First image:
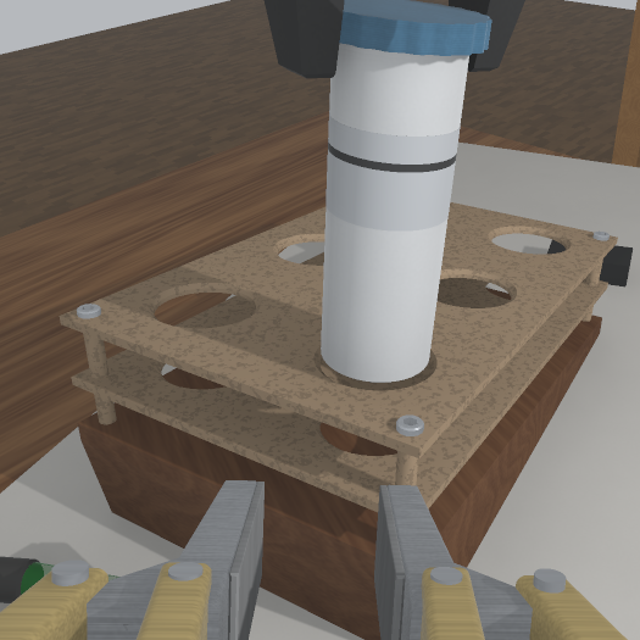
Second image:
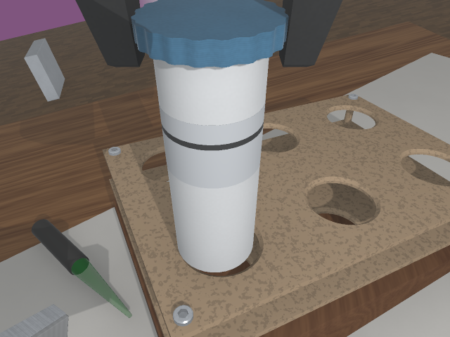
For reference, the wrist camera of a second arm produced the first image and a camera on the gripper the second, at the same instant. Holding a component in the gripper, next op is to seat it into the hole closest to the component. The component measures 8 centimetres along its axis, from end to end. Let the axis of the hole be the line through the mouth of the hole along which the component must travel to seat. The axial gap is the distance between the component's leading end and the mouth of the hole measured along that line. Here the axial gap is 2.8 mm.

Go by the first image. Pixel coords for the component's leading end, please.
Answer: (375, 355)
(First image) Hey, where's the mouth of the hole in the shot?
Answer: (375, 358)
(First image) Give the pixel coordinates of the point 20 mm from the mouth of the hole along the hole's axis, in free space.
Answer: (379, 288)
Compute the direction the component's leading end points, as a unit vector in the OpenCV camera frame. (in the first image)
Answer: [-0.09, 0.84, 0.54]
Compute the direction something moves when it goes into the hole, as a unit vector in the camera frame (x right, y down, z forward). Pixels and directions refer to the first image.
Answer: [-0.06, 0.87, 0.49]
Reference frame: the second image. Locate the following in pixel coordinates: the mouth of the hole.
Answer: (220, 241)
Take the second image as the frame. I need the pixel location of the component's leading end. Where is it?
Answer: (215, 241)
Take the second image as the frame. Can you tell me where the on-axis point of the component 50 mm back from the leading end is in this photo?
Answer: (212, 127)
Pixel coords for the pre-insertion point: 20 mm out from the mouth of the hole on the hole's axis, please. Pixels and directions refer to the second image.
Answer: (221, 201)
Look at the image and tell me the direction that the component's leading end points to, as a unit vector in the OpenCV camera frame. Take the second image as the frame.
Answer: [0.00, 0.77, 0.64]
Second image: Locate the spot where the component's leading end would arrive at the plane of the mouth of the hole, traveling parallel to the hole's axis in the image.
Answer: (215, 246)
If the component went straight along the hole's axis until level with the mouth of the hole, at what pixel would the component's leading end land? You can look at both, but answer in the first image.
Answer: (374, 364)
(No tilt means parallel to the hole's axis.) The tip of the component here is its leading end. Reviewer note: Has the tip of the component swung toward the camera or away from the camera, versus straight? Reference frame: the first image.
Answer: The tip has swung 3° away from the camera.
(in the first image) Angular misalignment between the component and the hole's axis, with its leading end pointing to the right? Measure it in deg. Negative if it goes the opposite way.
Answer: -2
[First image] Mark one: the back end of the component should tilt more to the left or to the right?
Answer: left
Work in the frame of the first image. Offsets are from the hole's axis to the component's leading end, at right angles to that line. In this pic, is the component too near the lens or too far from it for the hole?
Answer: Too near
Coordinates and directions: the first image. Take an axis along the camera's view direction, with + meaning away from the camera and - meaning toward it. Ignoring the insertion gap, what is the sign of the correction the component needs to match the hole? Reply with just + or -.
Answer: +
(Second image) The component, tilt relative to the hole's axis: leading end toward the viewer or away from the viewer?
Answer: away
